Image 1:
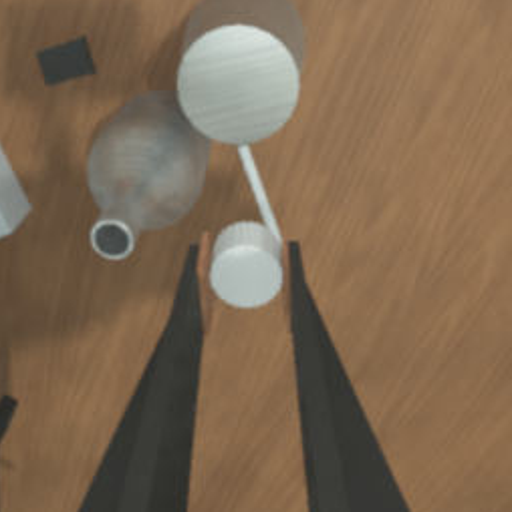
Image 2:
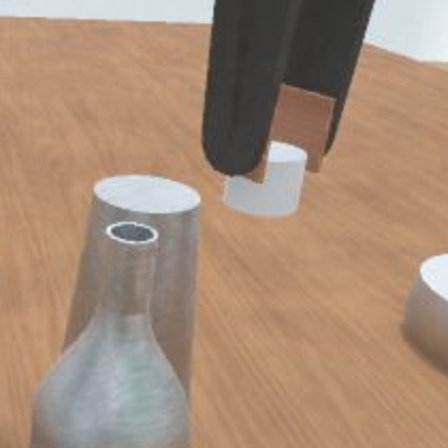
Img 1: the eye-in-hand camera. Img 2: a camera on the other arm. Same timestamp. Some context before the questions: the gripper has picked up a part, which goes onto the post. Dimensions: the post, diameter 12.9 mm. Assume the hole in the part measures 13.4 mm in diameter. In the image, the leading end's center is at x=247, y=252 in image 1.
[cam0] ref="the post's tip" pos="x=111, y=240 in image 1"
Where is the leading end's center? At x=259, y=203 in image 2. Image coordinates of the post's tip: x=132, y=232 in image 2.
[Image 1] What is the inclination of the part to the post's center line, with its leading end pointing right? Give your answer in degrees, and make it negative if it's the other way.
1
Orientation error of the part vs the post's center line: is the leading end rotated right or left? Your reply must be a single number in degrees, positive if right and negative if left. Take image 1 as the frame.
1
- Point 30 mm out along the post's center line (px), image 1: x=85, y=295
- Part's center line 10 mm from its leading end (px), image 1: x=246, y=269
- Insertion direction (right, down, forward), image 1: [-0.07, -0.27, 0.96]
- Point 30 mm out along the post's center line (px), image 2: x=146, y=110
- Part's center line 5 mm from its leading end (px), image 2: x=262, y=185
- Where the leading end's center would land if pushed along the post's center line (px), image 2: x=257, y=213
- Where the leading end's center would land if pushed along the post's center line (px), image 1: x=247, y=247
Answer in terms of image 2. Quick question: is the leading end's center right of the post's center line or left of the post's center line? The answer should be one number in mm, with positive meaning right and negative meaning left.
29.8
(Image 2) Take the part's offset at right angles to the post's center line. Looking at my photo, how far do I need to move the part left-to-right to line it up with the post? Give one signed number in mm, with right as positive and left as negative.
-29.8 mm
